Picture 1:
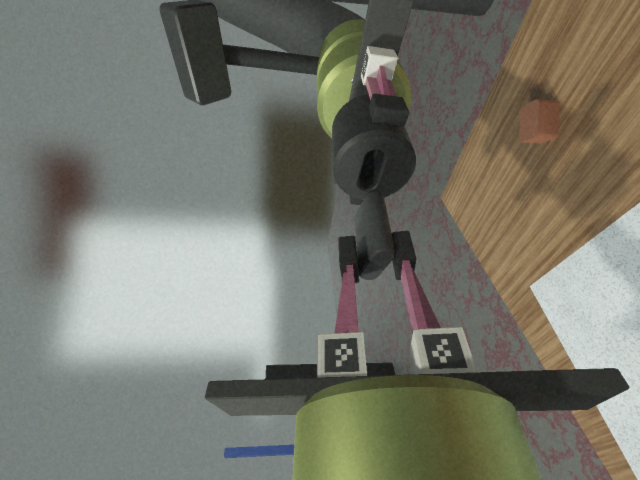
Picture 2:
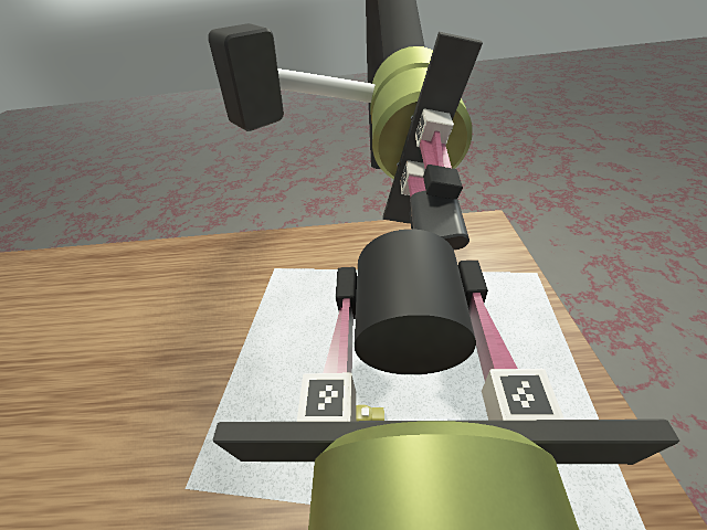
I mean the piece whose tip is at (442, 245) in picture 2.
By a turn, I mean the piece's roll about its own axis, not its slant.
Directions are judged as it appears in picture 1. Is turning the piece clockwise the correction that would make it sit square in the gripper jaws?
no
